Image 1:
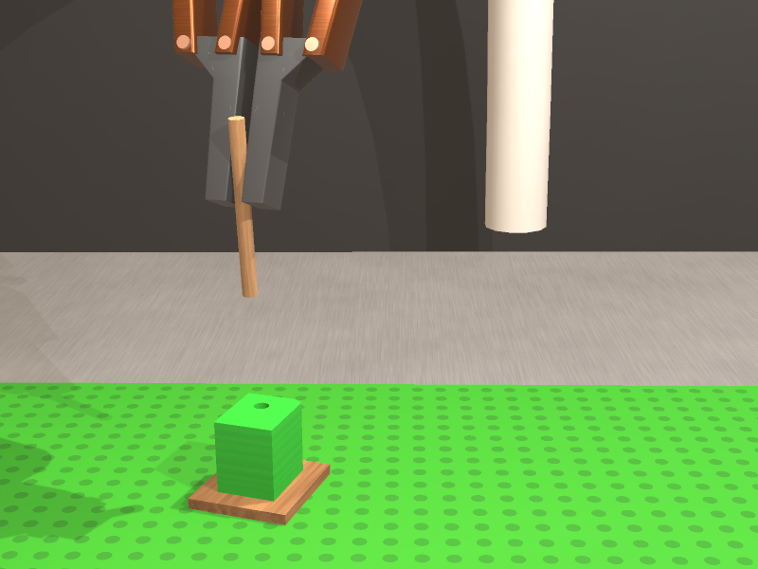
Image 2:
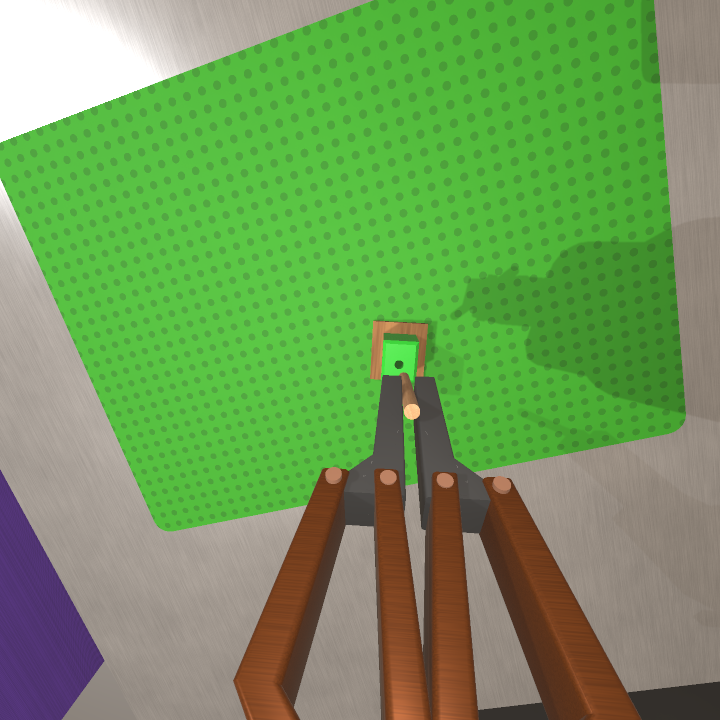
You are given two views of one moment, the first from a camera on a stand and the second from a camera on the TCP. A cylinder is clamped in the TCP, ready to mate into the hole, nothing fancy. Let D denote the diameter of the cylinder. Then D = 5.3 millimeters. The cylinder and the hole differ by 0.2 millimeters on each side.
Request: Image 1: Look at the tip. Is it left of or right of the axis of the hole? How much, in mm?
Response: 2.4 mm left
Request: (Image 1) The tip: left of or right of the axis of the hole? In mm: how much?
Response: 2.4 mm left
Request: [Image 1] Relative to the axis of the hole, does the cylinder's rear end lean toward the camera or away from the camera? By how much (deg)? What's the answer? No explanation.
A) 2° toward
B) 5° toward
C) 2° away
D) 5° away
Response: B
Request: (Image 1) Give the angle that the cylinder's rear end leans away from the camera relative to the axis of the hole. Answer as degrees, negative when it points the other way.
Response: -5
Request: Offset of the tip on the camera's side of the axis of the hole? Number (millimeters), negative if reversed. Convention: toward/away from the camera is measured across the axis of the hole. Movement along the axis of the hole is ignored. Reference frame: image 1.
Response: +3.7
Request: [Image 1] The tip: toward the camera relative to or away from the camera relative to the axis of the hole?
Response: toward
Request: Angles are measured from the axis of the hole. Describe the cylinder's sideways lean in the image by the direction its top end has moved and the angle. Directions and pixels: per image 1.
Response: Left, 2°
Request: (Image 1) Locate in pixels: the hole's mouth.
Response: x=261, y=405
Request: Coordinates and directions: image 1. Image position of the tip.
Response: x=250, y=294
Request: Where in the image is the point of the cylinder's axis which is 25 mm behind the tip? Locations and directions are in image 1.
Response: x=244, y=225
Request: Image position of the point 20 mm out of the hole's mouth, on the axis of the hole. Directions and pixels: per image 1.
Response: x=259, y=352
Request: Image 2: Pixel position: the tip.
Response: x=403, y=377
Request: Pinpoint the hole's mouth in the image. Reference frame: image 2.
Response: x=399, y=364
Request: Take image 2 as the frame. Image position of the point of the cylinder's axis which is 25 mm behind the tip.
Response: x=406, y=388
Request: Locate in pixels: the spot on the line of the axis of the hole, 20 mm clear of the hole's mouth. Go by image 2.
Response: x=400, y=373
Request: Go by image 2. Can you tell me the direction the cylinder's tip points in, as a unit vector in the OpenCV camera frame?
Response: [0.08, -0.13, 0.99]
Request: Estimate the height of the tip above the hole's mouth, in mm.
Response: 42.6
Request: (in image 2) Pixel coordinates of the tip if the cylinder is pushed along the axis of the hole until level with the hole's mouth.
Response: x=400, y=357
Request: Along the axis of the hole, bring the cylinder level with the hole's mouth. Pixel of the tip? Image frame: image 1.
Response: x=254, y=410
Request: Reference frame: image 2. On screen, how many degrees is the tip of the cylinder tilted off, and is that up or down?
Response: 6°, down
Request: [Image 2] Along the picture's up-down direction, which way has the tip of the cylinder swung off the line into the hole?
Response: Downward
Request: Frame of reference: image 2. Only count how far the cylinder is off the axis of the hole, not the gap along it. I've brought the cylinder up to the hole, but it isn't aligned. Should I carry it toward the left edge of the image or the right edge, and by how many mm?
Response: The left edge, 0.7 mm
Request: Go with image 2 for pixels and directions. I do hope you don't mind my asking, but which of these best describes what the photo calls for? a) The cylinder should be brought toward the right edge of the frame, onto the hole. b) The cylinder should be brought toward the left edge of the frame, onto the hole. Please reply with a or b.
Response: b
